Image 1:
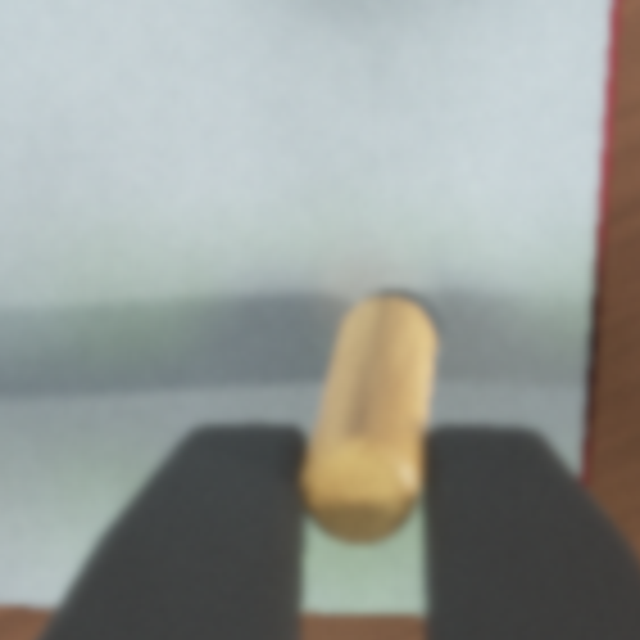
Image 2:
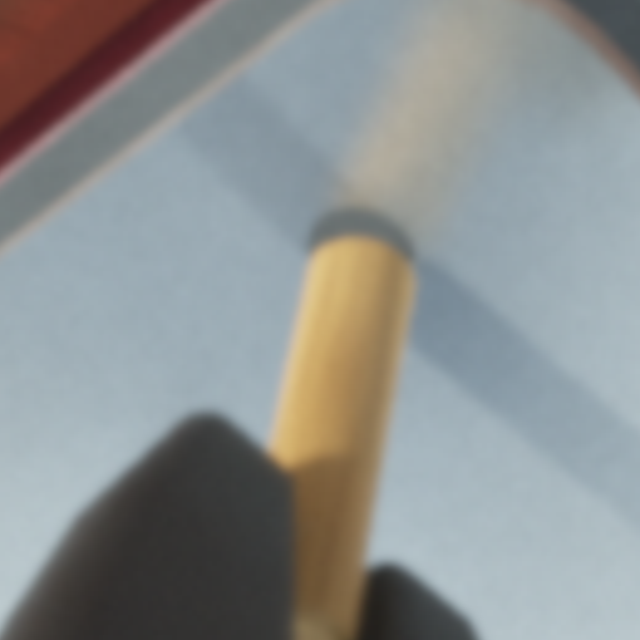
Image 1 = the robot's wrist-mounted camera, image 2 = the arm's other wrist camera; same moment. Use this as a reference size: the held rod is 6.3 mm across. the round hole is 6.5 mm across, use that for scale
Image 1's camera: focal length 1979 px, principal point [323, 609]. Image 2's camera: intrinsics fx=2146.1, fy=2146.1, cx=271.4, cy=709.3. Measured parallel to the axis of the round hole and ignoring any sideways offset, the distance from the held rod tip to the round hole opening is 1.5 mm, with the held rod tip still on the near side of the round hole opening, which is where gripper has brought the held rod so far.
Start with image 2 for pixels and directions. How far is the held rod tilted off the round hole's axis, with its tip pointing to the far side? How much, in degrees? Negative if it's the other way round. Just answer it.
2.6
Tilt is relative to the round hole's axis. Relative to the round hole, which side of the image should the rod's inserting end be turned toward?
Right
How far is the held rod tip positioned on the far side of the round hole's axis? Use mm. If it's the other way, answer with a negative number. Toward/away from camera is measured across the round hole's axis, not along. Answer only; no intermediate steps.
0
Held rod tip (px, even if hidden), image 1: [386, 340]
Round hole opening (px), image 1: [395, 335]
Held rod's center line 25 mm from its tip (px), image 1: [363, 470]
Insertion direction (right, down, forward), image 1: [0.02, -0.34, 0.94]
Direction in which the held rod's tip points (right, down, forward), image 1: [0.08, -0.42, 0.91]
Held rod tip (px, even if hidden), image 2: [362, 274]
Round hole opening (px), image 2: [361, 251]
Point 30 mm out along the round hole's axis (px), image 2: [225, 639]
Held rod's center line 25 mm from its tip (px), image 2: [300, 593]
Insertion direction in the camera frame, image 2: [0.25, -0.78, 0.57]
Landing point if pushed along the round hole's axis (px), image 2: [368, 257]
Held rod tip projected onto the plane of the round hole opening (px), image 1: [386, 335]
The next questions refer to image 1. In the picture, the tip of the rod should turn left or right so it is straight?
left
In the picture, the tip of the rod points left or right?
right
